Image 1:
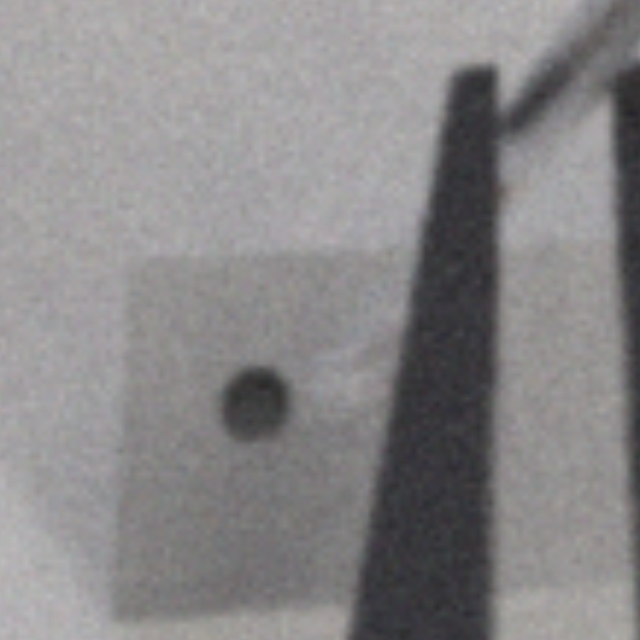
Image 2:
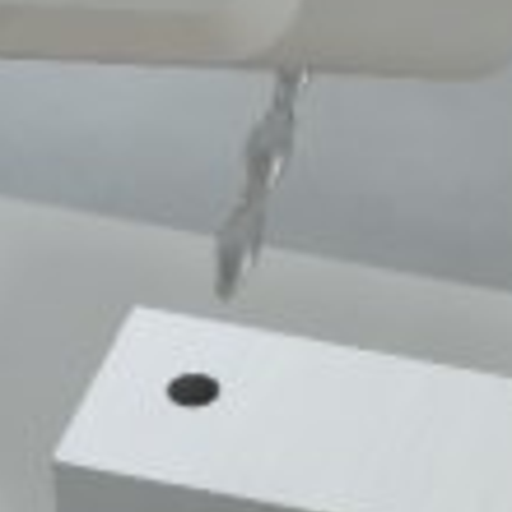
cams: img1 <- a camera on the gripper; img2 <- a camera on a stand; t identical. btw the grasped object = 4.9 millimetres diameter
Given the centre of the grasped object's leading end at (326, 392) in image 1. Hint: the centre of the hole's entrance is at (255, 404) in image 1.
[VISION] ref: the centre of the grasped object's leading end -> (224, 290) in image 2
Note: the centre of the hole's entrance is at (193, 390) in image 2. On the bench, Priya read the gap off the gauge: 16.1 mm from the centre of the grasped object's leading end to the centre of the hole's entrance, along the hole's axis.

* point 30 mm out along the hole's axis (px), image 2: (181, 177)

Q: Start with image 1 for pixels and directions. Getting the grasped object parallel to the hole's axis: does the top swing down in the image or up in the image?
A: down

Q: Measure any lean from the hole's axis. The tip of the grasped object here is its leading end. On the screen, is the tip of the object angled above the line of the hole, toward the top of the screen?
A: No

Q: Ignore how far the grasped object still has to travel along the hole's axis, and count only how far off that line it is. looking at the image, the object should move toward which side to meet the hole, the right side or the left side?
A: the left side
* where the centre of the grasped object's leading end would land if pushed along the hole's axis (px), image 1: (309, 412)
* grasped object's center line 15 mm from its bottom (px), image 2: (261, 172)
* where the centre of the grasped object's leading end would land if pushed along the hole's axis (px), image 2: (229, 403)

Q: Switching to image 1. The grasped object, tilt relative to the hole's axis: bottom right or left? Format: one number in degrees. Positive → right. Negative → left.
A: -12
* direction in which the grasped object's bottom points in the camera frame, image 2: [-0.31, 0.82, 0.48]

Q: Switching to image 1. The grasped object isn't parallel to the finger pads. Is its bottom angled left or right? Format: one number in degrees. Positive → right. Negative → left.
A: -22
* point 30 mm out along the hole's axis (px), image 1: (278, 361)
